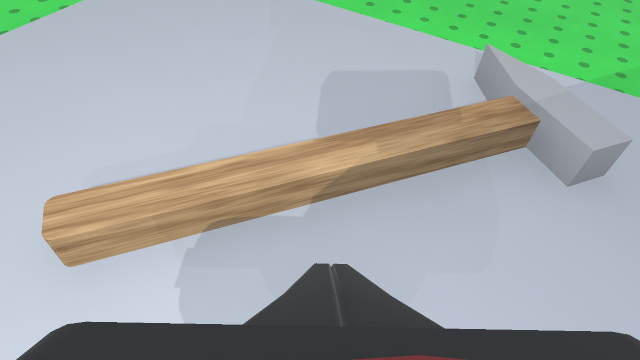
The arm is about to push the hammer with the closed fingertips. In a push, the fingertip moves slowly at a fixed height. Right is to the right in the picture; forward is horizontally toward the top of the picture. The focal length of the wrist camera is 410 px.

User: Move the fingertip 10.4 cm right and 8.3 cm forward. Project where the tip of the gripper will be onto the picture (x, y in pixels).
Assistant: [533, 131]

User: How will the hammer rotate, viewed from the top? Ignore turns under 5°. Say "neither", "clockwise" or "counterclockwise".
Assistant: neither

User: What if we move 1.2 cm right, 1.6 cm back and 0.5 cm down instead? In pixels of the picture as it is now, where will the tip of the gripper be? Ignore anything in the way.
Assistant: [365, 322]

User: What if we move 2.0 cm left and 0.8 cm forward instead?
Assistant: [277, 250]

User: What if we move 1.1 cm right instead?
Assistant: [359, 272]

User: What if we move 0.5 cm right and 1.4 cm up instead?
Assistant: [347, 250]

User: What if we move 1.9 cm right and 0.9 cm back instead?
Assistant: [386, 296]

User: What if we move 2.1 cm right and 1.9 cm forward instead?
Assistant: [382, 230]
